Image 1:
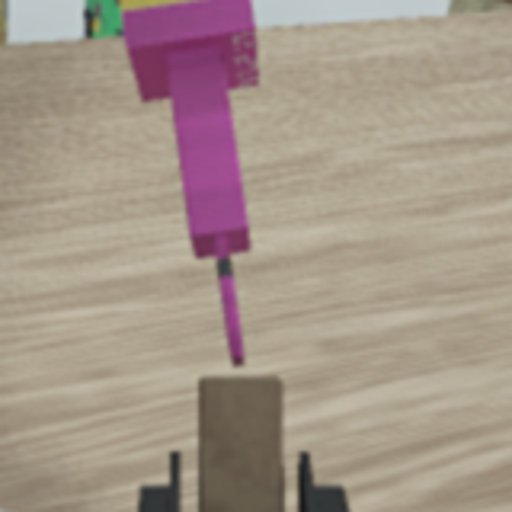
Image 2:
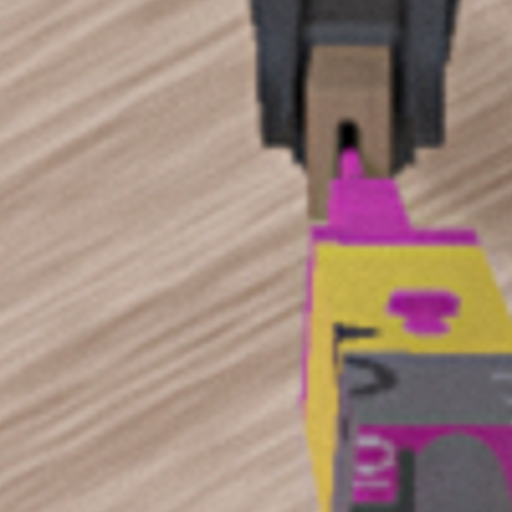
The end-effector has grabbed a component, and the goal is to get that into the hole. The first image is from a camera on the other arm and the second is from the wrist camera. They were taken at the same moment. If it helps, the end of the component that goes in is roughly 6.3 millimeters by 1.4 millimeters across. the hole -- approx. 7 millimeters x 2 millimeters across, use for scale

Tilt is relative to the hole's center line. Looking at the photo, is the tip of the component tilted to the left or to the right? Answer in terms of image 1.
To the right.
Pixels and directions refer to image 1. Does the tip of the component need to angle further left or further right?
Further left
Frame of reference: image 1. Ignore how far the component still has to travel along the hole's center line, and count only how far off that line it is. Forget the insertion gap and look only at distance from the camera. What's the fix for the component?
Move it toward the camera.
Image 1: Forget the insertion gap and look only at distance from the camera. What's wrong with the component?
Too far from the camera.
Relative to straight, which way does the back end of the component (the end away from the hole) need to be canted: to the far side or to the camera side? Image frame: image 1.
Far side
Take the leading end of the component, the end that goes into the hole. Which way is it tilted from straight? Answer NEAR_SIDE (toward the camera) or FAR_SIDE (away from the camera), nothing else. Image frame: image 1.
FAR_SIDE
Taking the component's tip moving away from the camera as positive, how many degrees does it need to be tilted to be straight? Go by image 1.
-2°
